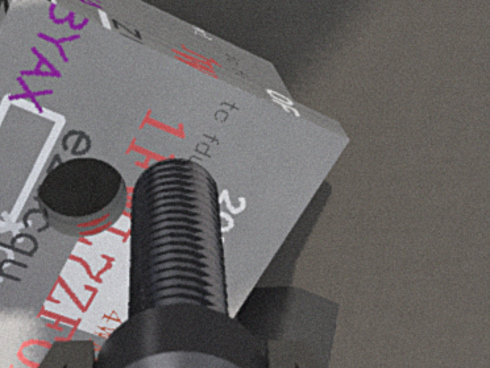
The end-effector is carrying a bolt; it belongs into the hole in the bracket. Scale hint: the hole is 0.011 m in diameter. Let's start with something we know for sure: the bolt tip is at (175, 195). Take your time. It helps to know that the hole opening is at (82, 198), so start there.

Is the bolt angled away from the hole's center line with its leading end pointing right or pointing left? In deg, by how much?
Right, 9 degrees
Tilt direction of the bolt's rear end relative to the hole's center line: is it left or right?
Left
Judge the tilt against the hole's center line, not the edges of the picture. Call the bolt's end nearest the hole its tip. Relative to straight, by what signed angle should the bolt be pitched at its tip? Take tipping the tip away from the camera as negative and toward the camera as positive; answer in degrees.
+4°
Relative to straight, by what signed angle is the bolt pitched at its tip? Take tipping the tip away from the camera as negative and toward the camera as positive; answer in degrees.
-4°
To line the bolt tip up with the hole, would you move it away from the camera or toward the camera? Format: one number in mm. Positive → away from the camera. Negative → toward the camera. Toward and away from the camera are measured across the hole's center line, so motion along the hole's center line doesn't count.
3.4
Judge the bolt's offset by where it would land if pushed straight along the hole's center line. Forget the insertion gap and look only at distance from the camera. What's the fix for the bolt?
Move it away from the camera.
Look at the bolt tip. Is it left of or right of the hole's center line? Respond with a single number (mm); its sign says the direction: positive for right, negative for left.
10.5
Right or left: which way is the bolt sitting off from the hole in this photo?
right
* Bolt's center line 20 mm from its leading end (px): (177, 291)
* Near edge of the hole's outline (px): (70, 159)
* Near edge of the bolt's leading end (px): (165, 157)
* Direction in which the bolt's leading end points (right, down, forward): [0.00, -0.63, 0.78]
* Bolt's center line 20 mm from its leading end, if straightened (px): (209, 294)
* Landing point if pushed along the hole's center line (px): (158, 149)
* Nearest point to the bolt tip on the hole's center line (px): (94, 246)
